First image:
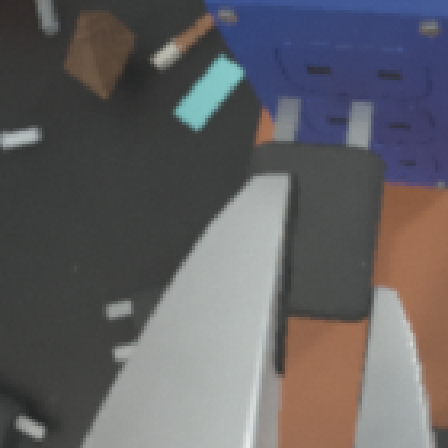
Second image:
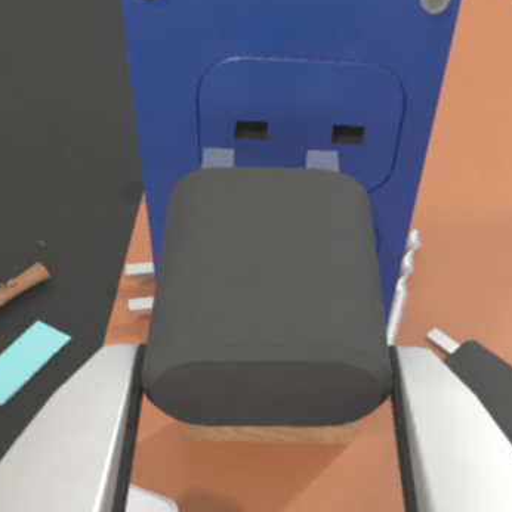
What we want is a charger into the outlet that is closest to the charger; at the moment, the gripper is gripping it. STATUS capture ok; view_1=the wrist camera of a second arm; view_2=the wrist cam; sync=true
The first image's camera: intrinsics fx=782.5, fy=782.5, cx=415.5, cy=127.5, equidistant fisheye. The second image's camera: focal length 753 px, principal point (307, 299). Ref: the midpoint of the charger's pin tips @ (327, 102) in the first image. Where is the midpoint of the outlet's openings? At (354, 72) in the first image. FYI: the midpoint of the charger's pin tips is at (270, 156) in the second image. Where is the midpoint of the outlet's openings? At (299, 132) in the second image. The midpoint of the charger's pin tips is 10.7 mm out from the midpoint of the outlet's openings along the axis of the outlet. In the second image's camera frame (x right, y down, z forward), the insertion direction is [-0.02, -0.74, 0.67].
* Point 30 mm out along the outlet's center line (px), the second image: (301, 221)

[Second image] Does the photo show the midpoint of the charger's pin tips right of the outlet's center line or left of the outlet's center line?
Left

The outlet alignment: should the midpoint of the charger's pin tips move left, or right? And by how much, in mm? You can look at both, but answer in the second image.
Right, 6.4 mm
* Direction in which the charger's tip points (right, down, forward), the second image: [-0.03, -0.73, 0.69]

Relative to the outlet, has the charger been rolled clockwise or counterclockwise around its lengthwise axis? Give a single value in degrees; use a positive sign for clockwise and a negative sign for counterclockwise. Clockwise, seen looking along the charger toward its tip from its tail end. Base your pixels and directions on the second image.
-1

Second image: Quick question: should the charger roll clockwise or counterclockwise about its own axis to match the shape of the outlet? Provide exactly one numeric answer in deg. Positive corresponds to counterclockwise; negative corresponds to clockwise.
-1
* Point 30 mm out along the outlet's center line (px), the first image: (340, 166)

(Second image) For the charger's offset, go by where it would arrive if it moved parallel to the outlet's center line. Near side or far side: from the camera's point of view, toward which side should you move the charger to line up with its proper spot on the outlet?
Far side

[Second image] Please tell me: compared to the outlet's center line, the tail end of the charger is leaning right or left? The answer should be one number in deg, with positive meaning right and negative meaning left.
1
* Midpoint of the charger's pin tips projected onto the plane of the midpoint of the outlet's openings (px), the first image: (332, 69)
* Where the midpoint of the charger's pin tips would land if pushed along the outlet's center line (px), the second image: (271, 127)

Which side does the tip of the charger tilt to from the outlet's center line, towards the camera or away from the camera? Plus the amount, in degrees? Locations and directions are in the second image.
Away, 1°

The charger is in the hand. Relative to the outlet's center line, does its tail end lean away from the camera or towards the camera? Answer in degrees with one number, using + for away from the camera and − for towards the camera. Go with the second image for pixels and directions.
-1

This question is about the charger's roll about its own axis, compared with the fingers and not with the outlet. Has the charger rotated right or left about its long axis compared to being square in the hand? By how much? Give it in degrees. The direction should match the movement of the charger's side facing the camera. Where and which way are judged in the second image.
0°
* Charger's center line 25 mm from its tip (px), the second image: (269, 233)
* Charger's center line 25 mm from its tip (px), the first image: (315, 181)
